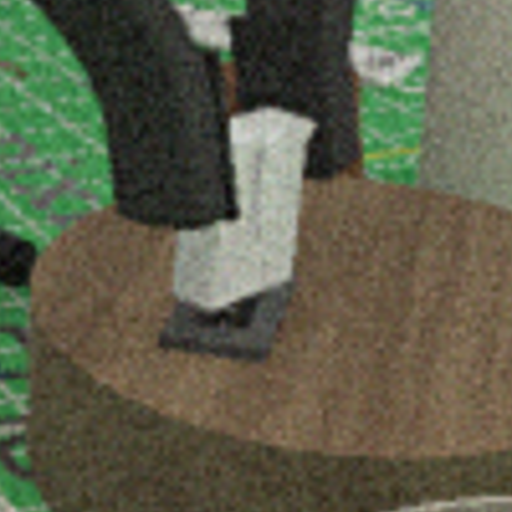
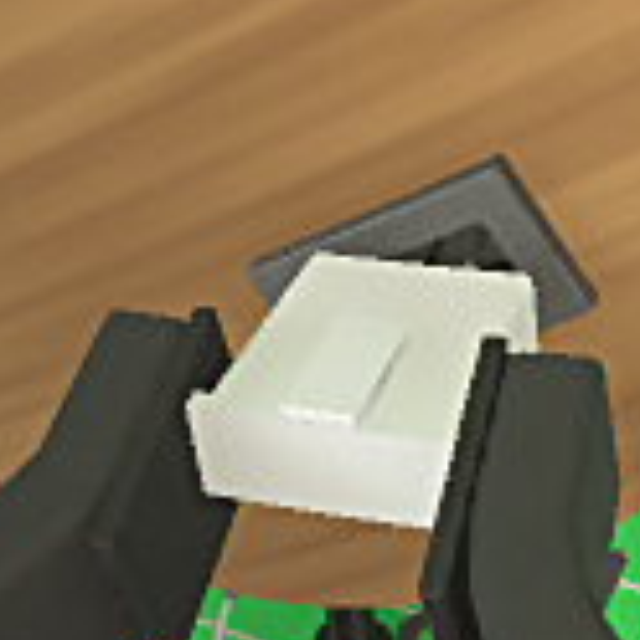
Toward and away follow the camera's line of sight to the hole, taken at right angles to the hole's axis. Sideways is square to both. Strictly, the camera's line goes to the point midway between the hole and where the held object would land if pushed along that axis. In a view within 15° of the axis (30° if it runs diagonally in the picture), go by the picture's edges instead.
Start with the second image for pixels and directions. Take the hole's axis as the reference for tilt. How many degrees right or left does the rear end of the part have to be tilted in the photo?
3° right.

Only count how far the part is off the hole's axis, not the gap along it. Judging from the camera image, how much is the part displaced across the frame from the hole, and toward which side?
1 mm toward the right

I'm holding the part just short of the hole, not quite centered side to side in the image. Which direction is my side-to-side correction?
Leftward.

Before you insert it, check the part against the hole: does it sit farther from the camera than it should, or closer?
Closer

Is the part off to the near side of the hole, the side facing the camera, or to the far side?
near

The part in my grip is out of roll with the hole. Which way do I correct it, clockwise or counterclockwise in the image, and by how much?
Counterclockwise, by 28°.

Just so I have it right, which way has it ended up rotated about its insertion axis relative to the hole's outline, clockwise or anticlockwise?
Clockwise

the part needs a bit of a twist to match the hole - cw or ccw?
ccw
